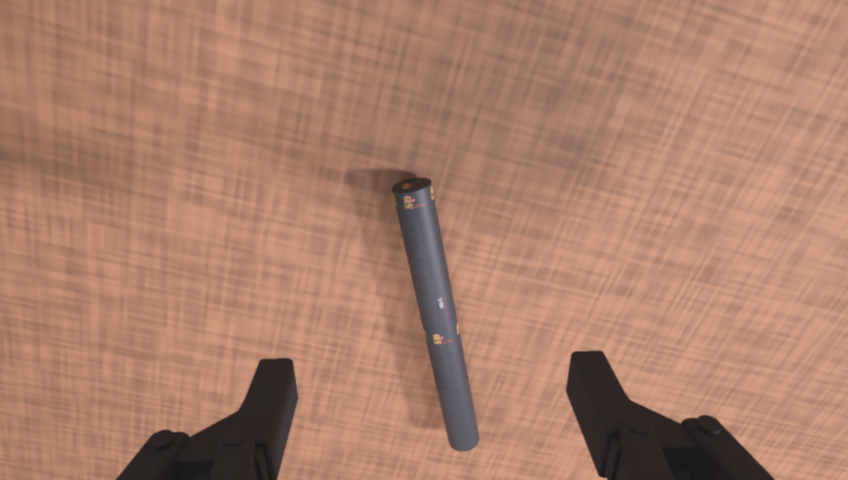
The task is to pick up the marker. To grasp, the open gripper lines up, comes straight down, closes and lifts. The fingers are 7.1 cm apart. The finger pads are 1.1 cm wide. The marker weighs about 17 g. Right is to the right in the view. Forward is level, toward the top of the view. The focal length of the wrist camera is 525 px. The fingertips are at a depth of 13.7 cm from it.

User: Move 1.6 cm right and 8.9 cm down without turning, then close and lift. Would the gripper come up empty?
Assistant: No.

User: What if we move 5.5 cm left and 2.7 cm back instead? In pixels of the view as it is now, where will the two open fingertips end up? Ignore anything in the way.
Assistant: [110, 457] and [364, 450]

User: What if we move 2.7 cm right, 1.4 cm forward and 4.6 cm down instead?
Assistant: [399, 247] and [614, 243]

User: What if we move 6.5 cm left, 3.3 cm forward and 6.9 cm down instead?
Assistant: [133, 173] and [339, 169]

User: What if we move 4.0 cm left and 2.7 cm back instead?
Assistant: [161, 455] and [415, 448]

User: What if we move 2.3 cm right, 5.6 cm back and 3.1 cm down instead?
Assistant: [392, 442] and [588, 436]

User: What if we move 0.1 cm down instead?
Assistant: [297, 375] and [566, 368]

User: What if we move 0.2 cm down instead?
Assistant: [297, 372] and [565, 366]
